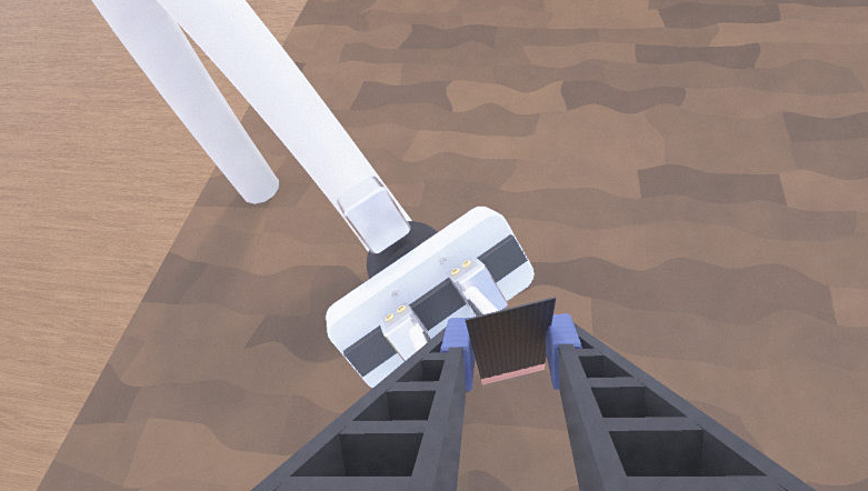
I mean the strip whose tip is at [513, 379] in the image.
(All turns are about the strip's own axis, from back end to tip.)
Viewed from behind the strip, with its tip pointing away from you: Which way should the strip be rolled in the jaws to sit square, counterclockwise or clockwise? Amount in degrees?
Clockwise, 13°

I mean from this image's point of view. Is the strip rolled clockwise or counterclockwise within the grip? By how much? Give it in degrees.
Counterclockwise, 13°
